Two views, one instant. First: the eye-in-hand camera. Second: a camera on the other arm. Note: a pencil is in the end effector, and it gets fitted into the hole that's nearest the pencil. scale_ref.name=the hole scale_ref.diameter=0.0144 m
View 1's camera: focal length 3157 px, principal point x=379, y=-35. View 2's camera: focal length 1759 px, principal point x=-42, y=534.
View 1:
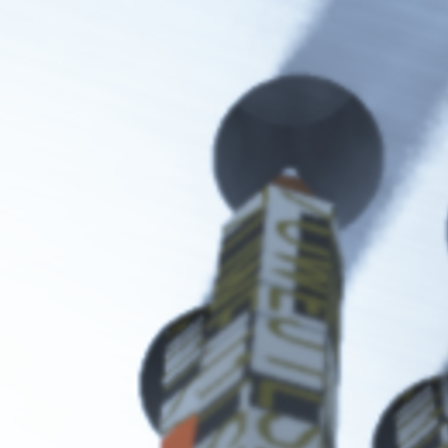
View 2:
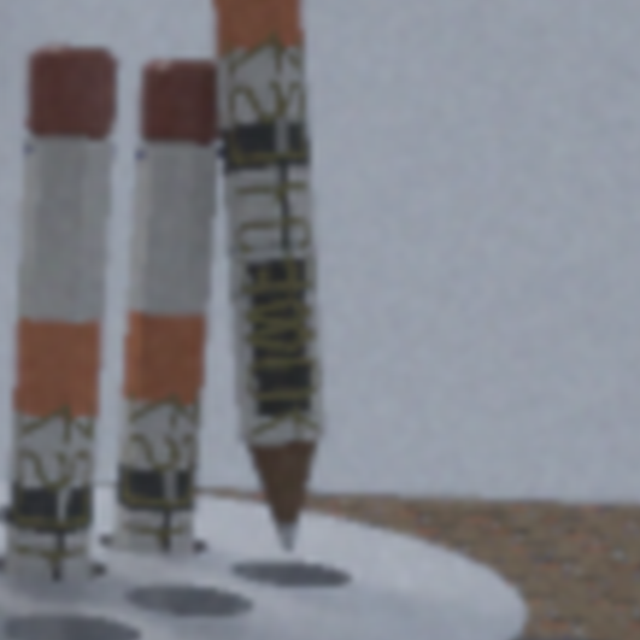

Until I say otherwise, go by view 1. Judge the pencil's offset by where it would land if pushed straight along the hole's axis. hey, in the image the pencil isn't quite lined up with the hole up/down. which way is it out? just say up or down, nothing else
down
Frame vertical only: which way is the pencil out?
Toward the bottom
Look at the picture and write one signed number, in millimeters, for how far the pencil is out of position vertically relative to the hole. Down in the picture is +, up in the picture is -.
+0.8 mm
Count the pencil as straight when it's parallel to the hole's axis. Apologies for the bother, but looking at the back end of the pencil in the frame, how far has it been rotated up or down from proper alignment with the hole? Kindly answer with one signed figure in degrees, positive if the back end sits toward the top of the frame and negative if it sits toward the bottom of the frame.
-8.6°
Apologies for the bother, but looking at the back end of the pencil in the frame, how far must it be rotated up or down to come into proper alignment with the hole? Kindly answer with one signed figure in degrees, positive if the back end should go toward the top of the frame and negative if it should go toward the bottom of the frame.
+8.6°
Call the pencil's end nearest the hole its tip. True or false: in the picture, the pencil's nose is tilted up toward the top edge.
True
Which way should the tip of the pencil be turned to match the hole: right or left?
Left
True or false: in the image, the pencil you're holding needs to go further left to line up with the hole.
False
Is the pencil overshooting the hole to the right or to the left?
left
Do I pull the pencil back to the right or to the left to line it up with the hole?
right
